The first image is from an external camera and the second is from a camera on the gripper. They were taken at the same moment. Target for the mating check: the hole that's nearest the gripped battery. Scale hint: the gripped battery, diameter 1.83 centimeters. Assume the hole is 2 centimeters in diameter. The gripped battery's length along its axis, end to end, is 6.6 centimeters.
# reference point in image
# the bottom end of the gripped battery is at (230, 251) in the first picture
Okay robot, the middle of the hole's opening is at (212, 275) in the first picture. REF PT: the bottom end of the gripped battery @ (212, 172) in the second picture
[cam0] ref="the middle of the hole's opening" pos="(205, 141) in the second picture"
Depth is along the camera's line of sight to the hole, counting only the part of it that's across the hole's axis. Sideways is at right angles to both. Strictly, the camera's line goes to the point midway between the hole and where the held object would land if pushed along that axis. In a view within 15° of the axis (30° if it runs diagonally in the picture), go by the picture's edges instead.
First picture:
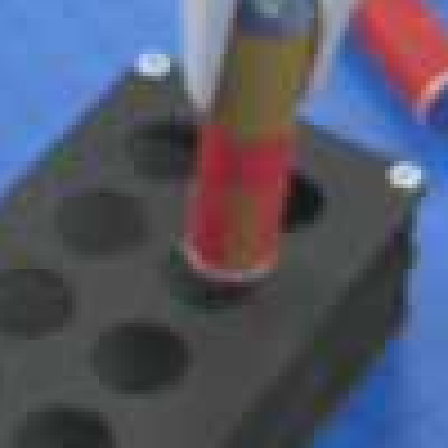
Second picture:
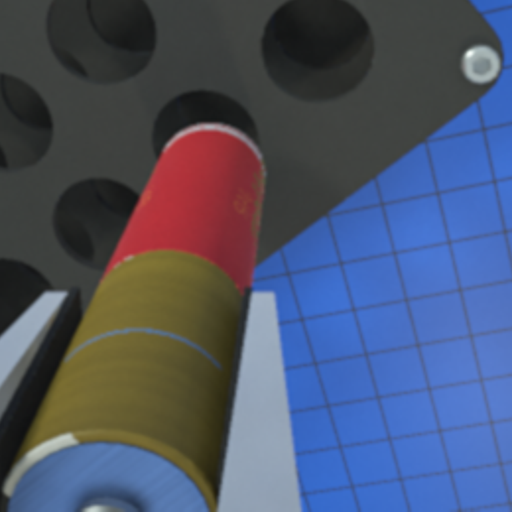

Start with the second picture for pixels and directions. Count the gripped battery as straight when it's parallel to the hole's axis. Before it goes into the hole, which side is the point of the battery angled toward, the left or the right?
It's angled toward the left.
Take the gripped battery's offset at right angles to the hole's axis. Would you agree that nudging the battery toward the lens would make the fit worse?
No
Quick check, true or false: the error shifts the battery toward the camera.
False
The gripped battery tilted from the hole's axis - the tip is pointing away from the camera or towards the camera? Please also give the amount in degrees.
2° away
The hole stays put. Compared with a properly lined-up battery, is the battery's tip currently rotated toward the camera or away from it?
The tip is rotated 2° away from the camera.
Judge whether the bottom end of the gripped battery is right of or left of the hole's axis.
Right
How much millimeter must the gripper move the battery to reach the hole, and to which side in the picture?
3.5 mm to the left
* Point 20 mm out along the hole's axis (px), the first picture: (217, 204)
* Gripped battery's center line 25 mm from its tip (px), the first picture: (244, 160)
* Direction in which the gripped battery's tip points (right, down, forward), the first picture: [-0.16, 0.83, 0.54]
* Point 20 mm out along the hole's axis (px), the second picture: (179, 192)
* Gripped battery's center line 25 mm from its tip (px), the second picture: (188, 252)
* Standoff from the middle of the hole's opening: 8.2 mm
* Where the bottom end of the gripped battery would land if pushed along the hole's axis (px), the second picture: (220, 152)
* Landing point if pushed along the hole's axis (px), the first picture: (228, 280)
